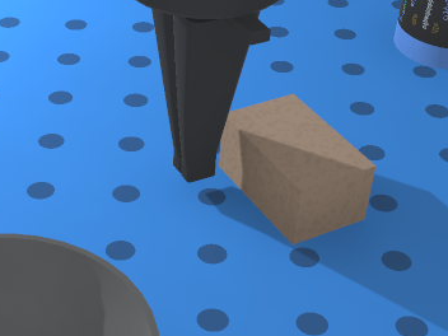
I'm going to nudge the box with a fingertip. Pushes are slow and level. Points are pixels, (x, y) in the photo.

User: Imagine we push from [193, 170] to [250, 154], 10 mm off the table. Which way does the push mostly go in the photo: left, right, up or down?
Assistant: right

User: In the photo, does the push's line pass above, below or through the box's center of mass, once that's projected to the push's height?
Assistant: Above it

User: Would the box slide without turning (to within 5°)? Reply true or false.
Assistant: false
